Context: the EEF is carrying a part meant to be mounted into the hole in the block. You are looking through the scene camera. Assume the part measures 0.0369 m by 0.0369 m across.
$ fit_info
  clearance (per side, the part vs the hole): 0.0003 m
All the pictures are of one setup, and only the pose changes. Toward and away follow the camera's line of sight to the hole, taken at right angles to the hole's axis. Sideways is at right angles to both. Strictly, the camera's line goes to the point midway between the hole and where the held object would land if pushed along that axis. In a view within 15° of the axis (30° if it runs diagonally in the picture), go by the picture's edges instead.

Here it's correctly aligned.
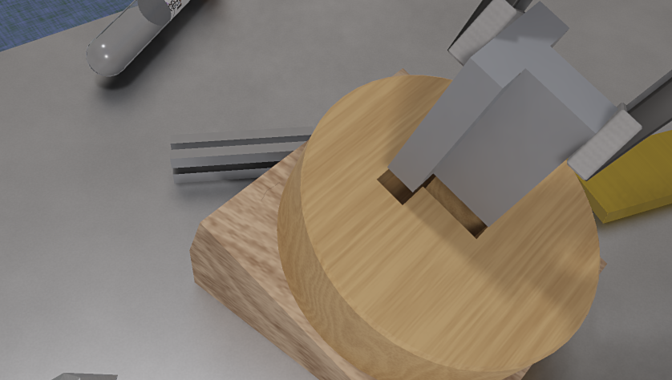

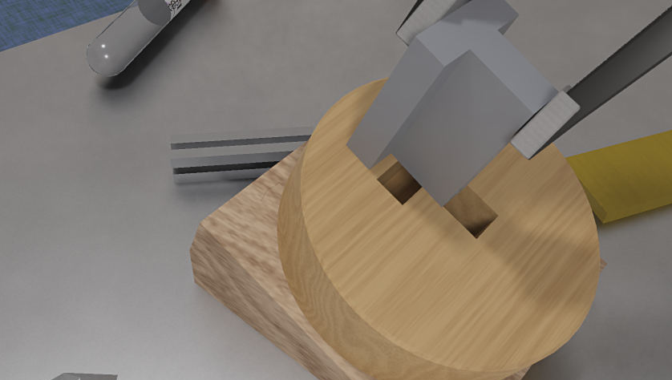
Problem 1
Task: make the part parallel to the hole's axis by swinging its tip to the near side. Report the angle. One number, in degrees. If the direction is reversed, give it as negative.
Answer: 0.3

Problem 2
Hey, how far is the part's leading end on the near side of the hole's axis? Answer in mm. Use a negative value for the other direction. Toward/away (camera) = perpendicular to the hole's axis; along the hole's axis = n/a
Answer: -1
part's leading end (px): [416, 158]
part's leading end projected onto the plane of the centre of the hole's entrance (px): [416, 158]
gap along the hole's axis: 0 mm

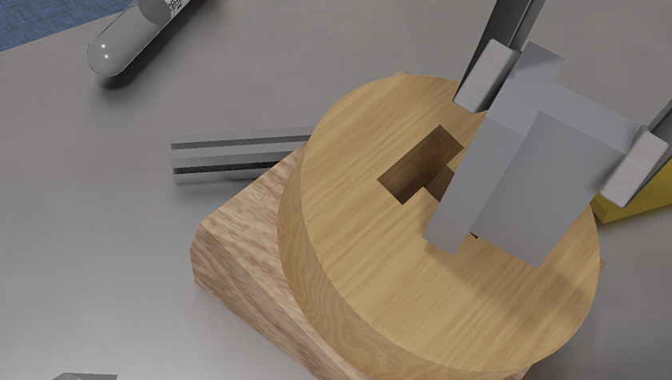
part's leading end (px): [492, 226]
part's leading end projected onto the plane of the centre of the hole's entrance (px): [483, 234]
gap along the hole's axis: 7 mm
